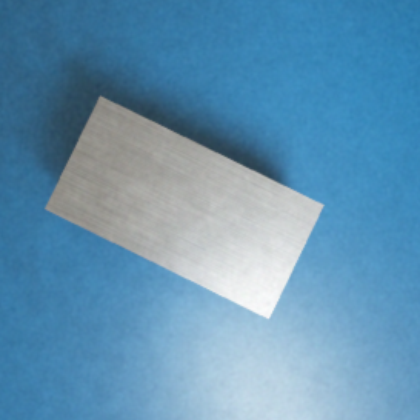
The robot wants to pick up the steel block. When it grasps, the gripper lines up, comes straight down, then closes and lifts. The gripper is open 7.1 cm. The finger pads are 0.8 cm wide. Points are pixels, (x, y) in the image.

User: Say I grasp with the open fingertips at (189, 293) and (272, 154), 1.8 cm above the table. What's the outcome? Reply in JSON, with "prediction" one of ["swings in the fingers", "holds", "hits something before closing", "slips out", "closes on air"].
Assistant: {"prediction": "swings in the fingers"}
